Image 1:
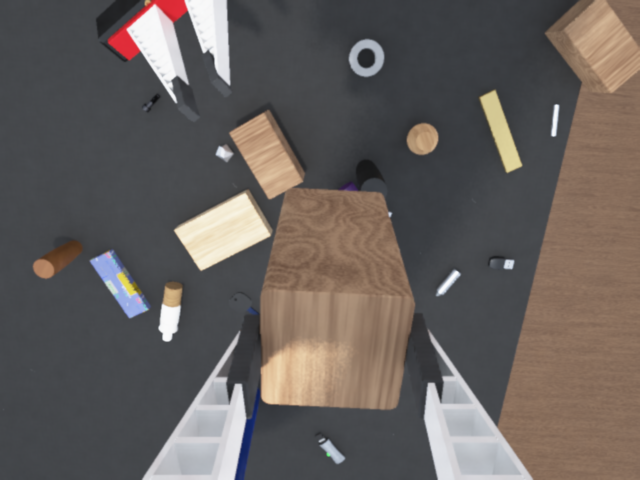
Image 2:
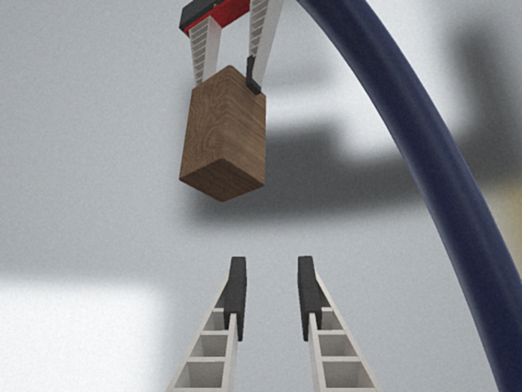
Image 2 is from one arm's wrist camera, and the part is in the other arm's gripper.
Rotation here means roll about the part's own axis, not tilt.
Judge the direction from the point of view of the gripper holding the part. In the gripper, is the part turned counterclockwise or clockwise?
clockwise

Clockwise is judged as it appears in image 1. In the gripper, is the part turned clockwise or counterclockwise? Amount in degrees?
4° clockwise

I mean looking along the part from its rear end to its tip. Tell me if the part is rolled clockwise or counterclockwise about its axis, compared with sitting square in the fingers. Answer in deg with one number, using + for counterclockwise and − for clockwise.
-4

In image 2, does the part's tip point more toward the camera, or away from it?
toward

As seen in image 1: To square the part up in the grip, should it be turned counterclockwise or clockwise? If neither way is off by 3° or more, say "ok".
counterclockwise
